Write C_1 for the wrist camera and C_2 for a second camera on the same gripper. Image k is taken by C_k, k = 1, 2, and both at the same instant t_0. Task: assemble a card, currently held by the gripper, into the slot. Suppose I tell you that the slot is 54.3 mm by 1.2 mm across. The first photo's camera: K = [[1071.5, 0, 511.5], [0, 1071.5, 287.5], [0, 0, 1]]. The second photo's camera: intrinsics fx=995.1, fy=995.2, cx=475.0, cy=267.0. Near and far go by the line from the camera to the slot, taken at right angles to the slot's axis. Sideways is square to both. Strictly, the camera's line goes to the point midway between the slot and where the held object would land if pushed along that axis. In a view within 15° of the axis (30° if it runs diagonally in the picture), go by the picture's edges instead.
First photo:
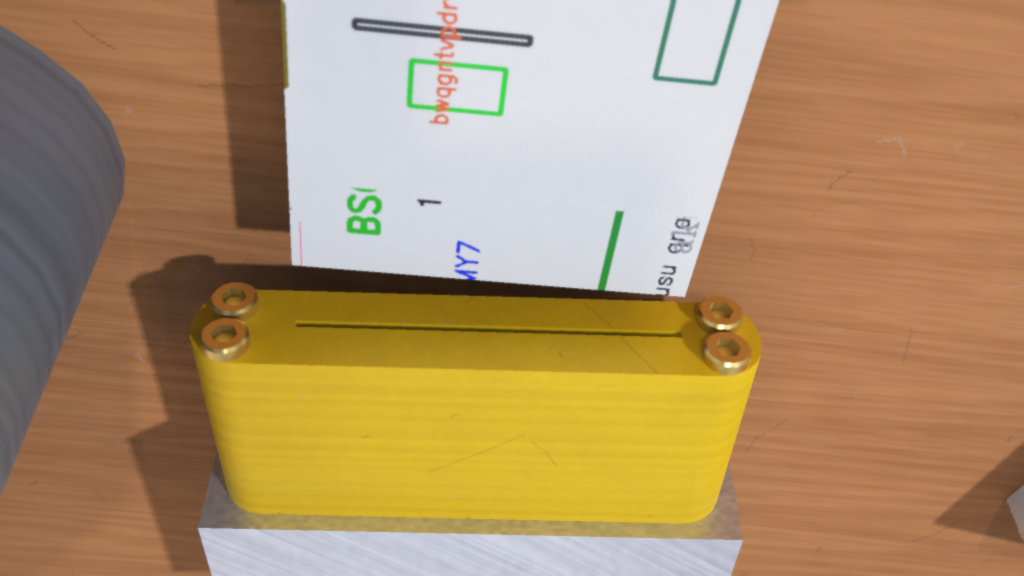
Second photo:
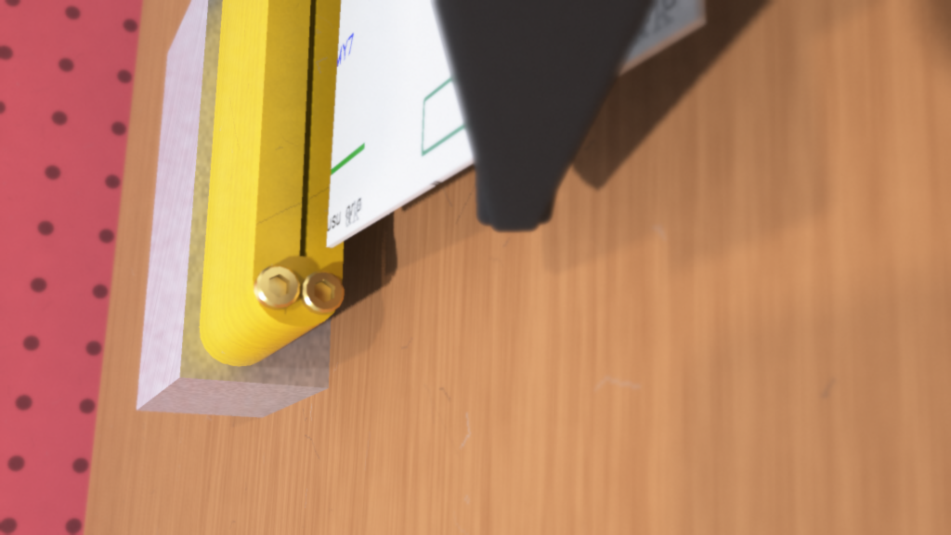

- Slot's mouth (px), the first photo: x=489, y=328
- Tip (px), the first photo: x=491, y=279
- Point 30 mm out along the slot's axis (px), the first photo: x=496, y=158
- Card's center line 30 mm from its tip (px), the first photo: x=516, y=97
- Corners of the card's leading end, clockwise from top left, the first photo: x=303, y=262, x=673, y=292, x=674, y=297, x=302, y=266
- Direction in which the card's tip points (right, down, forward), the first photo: [-0.11, 0.71, 0.70]
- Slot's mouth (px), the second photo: x=310, y=96
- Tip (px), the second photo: x=338, y=80
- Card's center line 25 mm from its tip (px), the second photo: x=401, y=16
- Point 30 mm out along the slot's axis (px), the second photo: x=379, y=9
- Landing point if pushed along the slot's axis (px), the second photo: x=323, y=99
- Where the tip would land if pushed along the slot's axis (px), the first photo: x=489, y=317
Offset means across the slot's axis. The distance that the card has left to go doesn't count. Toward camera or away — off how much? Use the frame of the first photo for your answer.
2 mm away from the camera.
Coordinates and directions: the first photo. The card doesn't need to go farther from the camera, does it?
No, it doesn't.
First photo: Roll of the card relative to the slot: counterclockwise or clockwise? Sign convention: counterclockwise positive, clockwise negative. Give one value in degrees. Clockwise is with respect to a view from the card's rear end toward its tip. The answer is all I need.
0
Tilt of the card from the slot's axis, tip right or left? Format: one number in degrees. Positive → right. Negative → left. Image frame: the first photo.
-4
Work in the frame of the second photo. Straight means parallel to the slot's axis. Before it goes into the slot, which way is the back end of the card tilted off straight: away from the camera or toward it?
The back end is tilted 4° toward the camera.
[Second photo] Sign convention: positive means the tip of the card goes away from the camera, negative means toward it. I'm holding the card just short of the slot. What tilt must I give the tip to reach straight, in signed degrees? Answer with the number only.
-4
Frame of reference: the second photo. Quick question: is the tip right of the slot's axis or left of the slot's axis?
Right
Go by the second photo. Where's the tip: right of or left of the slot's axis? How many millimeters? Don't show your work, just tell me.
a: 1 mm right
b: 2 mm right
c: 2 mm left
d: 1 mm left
b
